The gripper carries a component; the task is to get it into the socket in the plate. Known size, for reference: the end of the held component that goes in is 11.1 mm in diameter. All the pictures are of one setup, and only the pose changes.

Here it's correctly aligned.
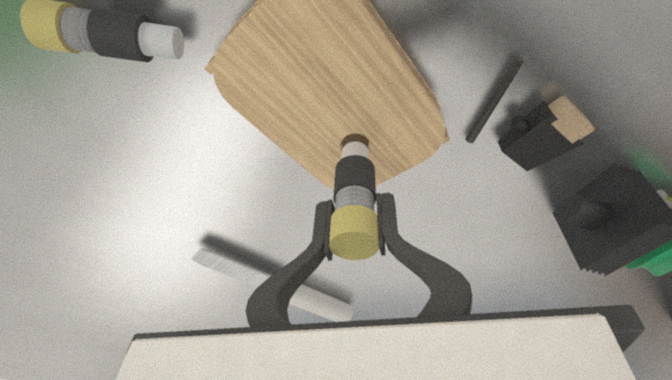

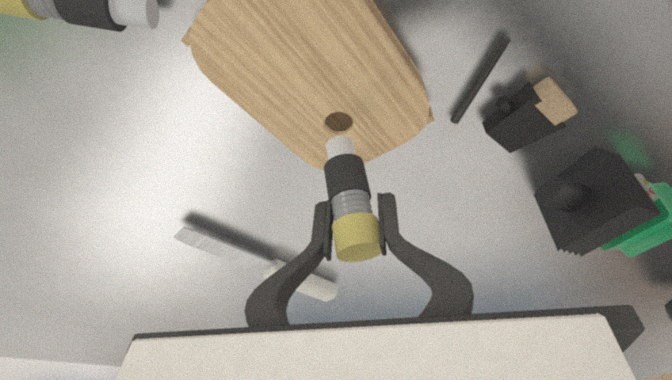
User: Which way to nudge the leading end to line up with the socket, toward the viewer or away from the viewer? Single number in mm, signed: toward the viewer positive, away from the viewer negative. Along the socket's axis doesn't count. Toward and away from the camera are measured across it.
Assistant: 2.6

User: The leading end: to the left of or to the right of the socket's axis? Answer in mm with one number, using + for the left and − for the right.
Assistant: -0.5
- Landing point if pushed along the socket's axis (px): (339, 129)

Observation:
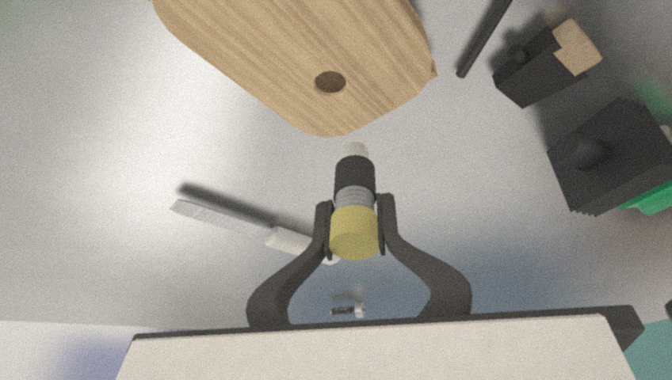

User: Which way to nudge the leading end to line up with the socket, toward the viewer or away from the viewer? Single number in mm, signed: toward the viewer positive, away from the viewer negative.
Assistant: 26.0

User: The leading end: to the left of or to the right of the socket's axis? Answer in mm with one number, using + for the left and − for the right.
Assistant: -9.9
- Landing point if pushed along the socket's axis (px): (354, 131)

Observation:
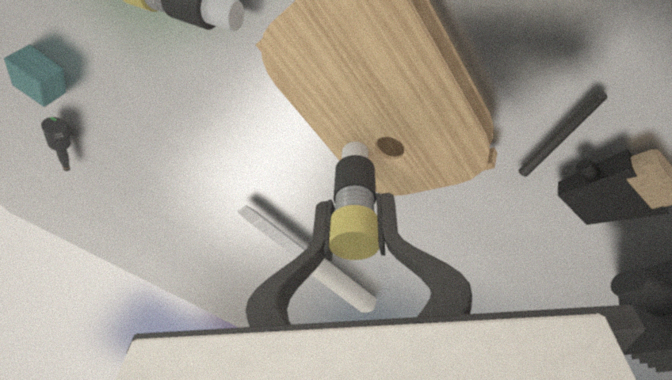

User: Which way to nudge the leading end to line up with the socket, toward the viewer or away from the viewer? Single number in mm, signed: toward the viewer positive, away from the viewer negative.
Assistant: 7.4

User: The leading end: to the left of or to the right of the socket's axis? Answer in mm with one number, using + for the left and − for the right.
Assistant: 12.4
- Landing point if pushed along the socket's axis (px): (357, 147)

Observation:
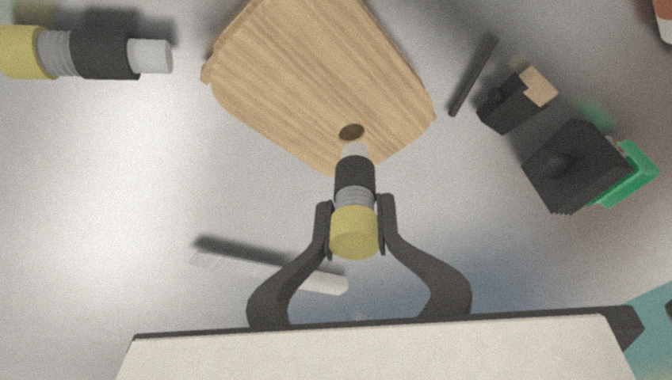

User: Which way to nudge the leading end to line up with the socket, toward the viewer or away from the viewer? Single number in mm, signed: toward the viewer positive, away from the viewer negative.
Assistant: -2.4

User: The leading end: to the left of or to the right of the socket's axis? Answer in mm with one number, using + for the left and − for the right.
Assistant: 0.6
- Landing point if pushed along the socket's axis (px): (349, 131)

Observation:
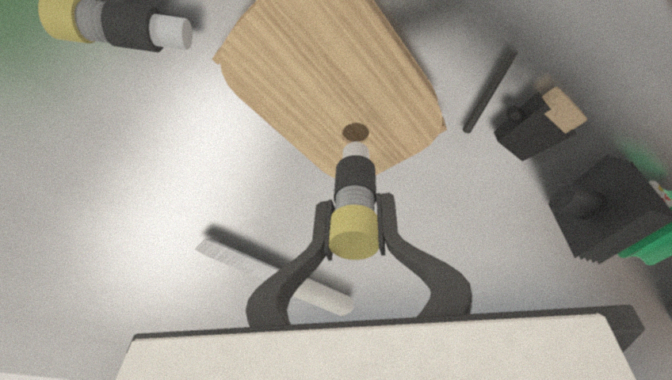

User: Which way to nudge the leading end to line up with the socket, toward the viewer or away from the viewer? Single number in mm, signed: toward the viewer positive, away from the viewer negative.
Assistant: -0.1

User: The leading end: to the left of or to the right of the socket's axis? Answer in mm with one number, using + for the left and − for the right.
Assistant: -0.2
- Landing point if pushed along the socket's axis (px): (356, 134)

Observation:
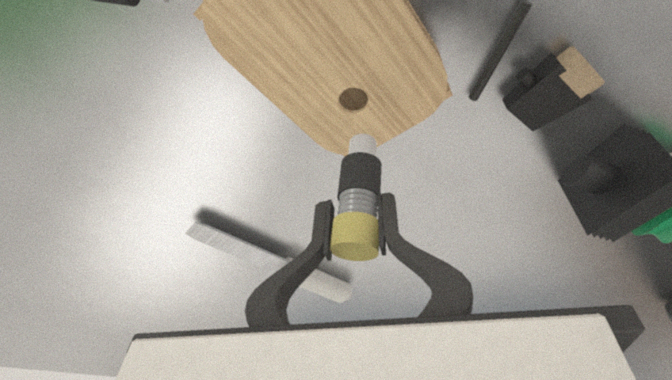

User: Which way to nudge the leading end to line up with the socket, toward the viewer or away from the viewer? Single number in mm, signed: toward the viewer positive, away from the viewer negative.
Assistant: 11.4

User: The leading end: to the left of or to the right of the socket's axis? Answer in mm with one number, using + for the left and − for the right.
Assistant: -3.9
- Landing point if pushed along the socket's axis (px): (362, 124)

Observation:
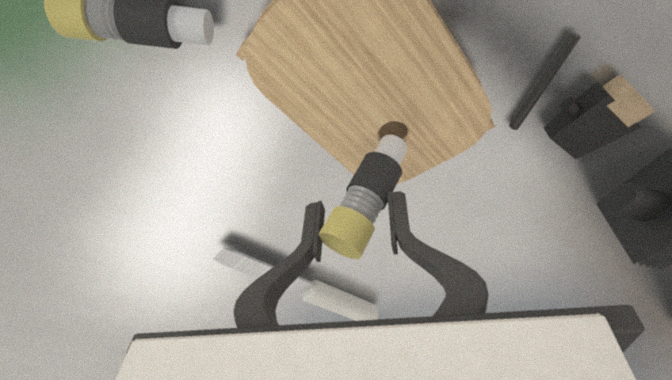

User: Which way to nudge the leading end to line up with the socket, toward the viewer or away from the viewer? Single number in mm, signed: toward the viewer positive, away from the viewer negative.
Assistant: 1.6

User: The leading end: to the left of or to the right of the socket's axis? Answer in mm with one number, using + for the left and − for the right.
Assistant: -0.1
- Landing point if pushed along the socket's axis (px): (393, 137)
